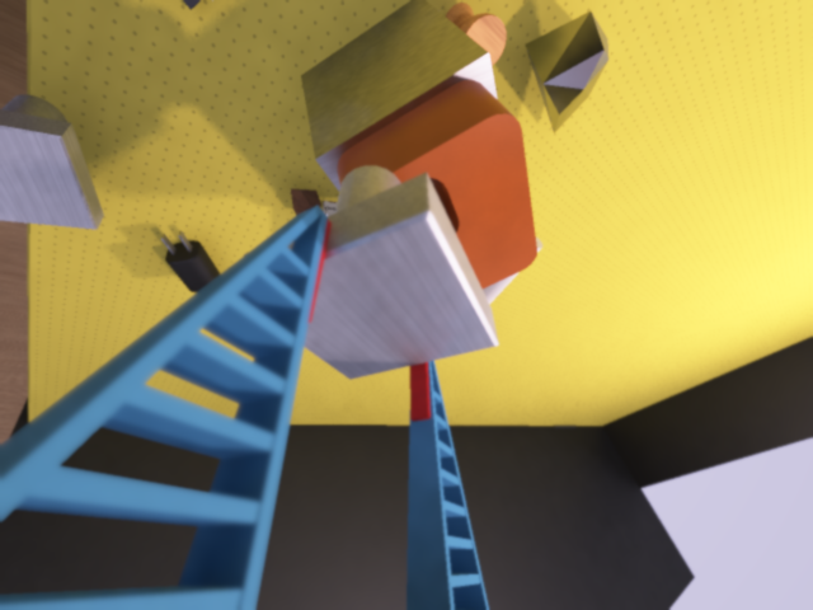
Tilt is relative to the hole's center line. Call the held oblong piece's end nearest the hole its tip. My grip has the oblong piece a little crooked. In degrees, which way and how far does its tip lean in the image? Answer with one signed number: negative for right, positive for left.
-13°

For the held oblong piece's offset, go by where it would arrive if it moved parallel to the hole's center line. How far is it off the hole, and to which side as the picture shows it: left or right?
16.2 mm to the left

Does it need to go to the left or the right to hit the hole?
right

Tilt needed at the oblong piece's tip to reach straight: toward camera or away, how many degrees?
Toward, 6°

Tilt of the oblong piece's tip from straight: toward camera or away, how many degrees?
Away, 6°

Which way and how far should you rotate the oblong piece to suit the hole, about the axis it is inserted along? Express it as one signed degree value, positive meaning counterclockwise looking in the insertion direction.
-2°

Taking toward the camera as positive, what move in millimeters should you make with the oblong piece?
-19.5 mm

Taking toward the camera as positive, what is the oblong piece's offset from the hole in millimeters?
19.5 mm
